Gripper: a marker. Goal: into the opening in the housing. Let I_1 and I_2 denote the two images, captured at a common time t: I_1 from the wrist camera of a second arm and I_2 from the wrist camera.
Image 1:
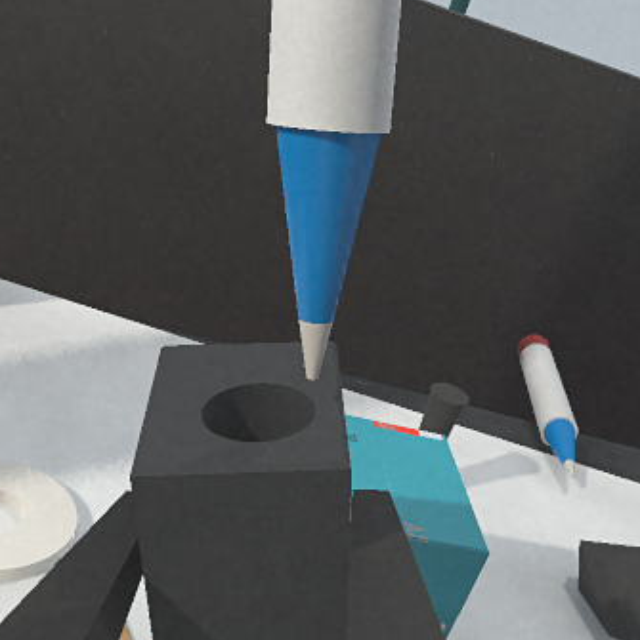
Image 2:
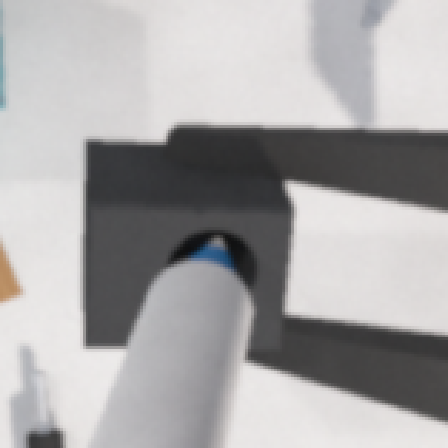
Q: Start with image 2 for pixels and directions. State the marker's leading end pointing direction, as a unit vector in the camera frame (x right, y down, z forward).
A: [0.01, -0.35, 0.94]
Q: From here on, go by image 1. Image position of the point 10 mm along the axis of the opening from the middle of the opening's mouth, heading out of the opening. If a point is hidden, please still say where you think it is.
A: x=255, y=356
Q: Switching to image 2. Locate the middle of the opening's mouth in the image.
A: x=212, y=271
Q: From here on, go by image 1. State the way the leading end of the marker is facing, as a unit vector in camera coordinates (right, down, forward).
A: [-0.08, 0.94, 0.32]
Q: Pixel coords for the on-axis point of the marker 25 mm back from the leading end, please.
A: x=322, y=219
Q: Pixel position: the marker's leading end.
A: x=312, y=377
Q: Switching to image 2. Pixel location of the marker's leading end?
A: x=218, y=243
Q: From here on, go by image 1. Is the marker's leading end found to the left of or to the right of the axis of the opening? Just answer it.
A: right
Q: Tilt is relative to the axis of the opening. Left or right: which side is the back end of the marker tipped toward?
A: Right
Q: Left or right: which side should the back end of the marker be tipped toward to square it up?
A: Left
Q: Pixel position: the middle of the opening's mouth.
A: x=258, y=411
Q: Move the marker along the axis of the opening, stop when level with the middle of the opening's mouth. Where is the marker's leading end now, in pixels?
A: x=312, y=409
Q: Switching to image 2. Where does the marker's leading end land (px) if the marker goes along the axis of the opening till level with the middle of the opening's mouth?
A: x=215, y=231
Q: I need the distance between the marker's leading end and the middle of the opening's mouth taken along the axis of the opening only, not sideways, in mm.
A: 6
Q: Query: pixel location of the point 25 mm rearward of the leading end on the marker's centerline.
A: x=206, y=284
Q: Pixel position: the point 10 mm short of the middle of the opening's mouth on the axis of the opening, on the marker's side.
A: x=217, y=292
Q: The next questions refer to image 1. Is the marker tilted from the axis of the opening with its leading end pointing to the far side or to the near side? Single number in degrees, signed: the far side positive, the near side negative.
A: -11
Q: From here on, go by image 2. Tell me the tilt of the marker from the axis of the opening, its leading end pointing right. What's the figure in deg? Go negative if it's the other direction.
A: 9
